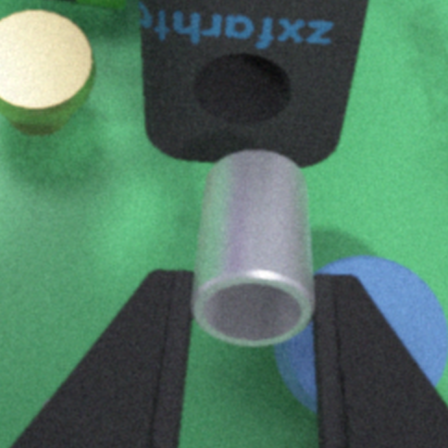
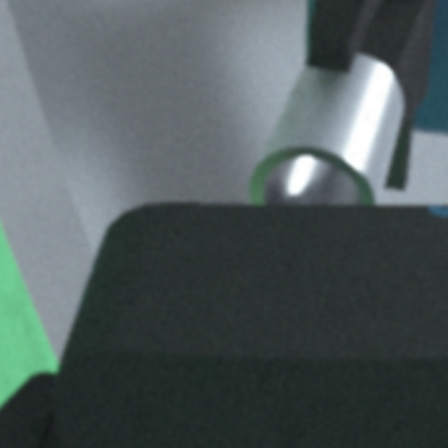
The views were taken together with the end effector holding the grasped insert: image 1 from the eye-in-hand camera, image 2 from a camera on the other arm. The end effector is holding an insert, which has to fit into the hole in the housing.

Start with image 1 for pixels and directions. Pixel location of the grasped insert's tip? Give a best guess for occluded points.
(255, 189)
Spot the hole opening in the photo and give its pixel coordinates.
(242, 90)
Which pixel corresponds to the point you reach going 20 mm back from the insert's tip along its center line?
(252, 298)
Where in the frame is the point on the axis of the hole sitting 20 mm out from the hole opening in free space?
(236, 189)
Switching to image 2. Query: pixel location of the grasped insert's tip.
(311, 200)
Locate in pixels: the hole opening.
(325, 335)
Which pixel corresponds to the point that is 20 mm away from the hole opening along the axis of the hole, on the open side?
(330, 210)
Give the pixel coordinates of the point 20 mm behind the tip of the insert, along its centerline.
(345, 108)
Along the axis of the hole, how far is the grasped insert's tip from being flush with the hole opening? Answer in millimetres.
18 mm
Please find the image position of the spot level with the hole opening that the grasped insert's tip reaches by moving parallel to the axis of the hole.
(304, 315)
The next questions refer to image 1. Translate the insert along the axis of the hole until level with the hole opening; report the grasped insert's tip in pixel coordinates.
(258, 100)
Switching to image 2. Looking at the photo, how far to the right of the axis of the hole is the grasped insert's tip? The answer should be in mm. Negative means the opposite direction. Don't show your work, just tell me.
-2
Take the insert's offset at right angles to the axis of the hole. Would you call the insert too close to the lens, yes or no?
Yes
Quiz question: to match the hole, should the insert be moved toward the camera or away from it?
Away from it
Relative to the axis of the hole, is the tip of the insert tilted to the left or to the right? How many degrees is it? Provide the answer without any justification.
left, 10°
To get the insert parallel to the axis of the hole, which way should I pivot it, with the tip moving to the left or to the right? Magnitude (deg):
right, 10°
